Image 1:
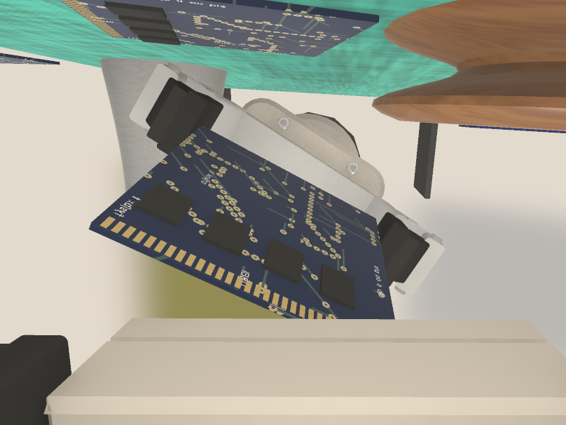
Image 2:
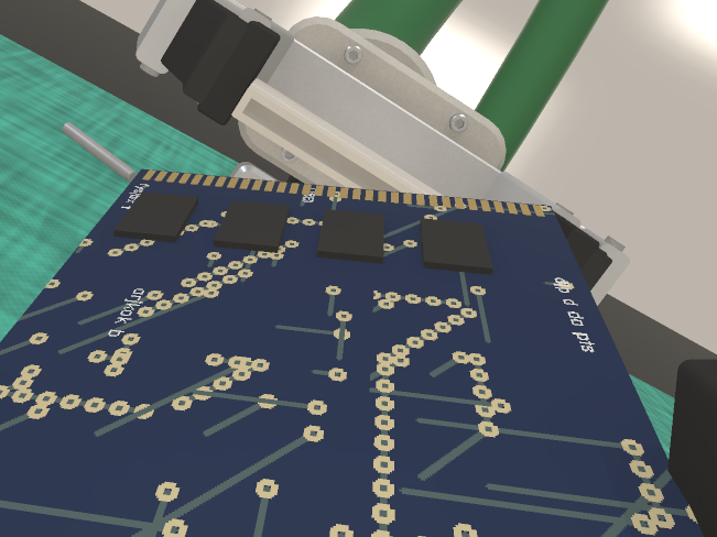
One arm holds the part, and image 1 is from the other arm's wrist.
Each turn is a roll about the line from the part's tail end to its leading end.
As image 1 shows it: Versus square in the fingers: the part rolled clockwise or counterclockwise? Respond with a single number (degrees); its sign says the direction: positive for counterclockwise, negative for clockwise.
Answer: 2

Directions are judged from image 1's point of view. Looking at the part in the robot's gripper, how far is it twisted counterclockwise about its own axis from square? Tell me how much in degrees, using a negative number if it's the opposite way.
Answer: 2
